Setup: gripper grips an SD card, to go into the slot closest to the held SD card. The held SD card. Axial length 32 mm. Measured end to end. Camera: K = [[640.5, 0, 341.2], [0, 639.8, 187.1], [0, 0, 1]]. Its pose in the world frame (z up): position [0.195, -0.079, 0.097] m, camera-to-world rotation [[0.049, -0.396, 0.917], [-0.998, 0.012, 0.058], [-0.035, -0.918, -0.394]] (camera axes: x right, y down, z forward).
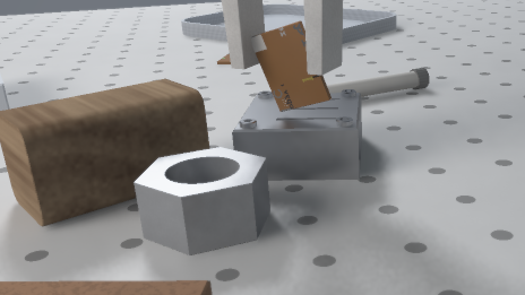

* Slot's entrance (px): (306, 118)
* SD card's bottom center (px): (305, 105)
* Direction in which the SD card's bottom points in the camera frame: [0.35, 0.86, 0.36]
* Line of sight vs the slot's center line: 73 degrees
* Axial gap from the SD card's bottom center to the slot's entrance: 5.5 mm
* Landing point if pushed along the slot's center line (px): (306, 118)
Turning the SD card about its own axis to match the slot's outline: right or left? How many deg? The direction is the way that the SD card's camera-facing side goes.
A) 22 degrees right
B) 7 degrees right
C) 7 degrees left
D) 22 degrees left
A
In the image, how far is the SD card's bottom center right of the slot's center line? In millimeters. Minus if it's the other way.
0.0
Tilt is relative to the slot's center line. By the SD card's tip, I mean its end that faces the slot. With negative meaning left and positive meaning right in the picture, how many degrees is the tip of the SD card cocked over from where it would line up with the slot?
19°
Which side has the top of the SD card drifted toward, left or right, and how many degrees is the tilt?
Left, 19°
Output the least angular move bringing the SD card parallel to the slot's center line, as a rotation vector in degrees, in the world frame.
[19, 0, 0]
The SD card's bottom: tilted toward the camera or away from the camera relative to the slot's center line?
Toward
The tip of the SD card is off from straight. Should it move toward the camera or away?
away
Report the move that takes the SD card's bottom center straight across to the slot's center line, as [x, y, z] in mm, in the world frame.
[-0.2, 0.0, 0.0]
